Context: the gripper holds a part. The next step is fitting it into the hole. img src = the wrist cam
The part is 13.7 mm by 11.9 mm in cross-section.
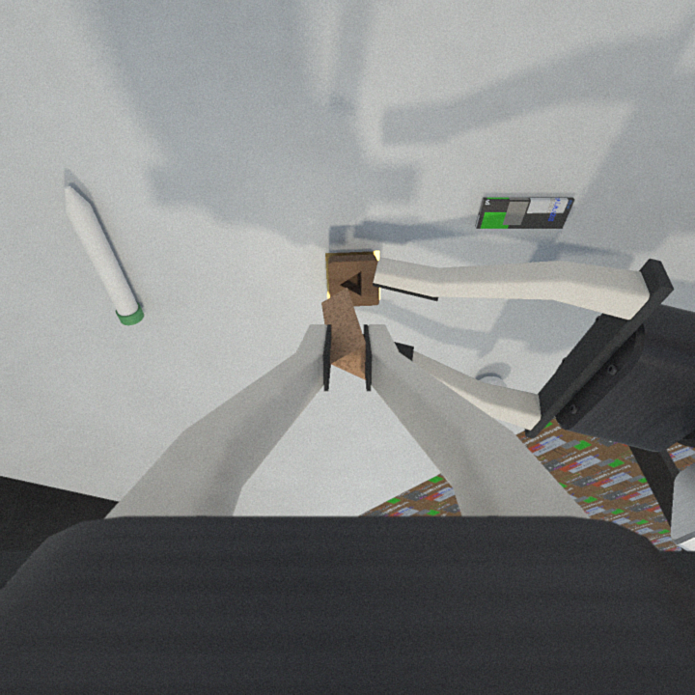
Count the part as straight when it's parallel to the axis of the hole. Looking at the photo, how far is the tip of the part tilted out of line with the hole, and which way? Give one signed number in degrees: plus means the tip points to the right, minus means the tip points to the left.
-5°

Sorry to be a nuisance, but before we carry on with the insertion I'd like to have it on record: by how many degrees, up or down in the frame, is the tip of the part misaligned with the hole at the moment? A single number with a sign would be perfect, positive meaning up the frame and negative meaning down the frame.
+5°

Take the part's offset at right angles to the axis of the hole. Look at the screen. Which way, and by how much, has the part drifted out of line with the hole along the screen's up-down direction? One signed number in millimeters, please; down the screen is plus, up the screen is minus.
-6 mm

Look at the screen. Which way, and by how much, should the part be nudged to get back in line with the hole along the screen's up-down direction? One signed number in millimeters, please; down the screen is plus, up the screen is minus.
+6 mm

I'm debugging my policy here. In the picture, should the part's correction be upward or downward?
Downward

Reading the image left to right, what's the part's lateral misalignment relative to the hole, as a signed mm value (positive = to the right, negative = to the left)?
-9 mm
